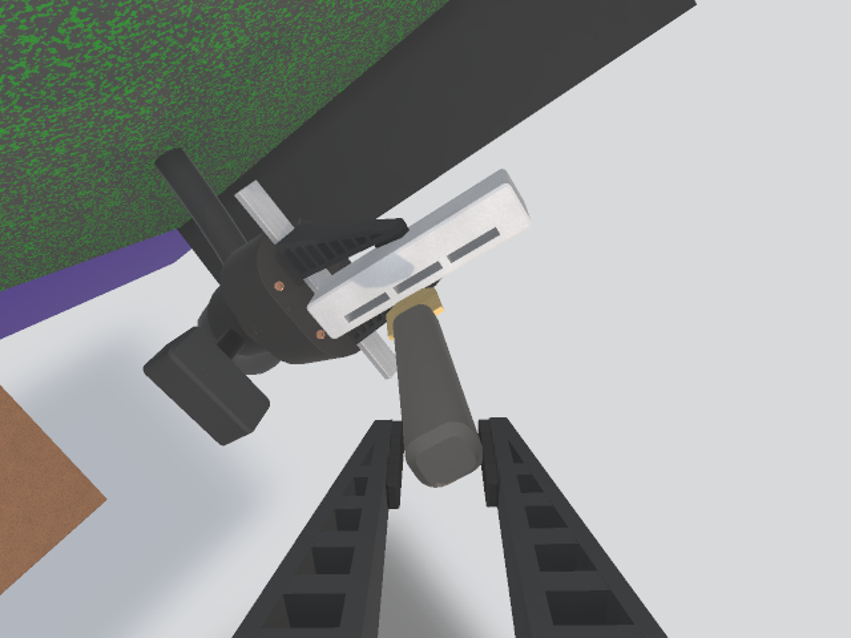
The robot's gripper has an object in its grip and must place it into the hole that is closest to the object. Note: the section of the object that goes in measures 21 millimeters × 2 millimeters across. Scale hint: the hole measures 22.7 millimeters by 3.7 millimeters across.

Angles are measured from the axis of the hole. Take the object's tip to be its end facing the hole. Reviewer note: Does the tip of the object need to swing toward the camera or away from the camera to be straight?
The tip needs to swing 11° toward the camera.

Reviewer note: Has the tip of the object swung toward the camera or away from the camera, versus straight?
The tip has swung 11° away from the camera.

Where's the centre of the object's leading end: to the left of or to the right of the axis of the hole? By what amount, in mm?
Left, 1.2 mm

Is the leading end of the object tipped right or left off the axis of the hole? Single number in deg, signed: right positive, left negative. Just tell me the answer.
-8

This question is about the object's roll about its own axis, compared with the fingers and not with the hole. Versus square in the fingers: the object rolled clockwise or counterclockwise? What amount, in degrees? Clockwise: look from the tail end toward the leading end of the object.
Counterclockwise, 27 degrees

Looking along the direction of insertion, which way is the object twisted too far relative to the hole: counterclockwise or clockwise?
clockwise

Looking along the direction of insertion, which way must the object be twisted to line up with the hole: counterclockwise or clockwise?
counterclockwise

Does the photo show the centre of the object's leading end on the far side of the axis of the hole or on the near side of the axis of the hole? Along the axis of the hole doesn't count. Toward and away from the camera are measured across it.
Far side

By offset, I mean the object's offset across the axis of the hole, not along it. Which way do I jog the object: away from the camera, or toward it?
toward
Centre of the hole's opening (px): [417, 277]
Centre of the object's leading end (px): [410, 296]
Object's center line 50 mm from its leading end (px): [420, 346]
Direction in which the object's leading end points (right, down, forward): [-0.09, -0.34, 0.94]
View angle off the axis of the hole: 24 degrees
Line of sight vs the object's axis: 18 degrees
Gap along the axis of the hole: 12.0 mm
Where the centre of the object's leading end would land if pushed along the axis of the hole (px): [413, 284]
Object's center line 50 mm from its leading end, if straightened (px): [392, 367]
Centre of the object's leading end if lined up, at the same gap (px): [414, 290]
